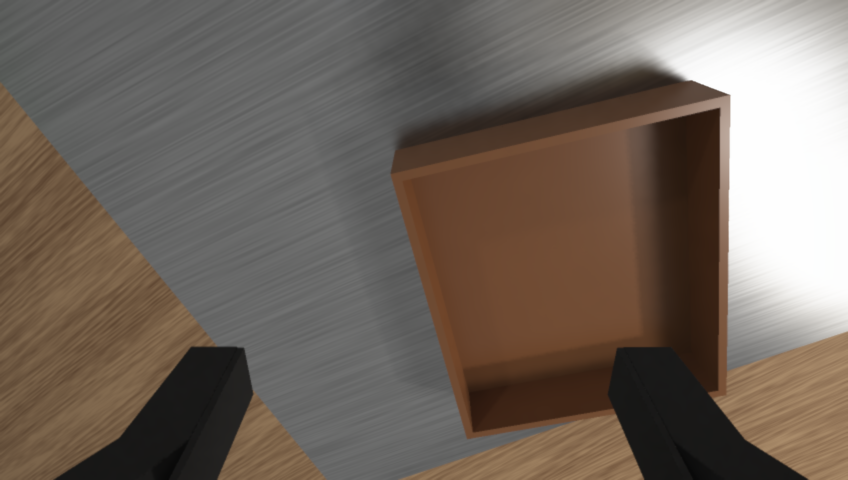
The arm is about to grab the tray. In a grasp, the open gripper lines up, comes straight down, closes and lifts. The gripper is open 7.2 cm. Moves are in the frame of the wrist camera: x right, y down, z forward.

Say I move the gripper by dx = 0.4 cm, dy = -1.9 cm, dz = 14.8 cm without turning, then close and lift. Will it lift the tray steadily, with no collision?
Yes

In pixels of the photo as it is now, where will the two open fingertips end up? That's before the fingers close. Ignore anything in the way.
(359, 254) and (508, 254)

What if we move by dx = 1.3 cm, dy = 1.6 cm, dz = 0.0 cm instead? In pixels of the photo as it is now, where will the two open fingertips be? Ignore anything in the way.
(316, 451) and (679, 452)

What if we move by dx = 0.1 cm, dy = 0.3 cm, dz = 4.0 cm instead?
(300, 344) and (561, 344)
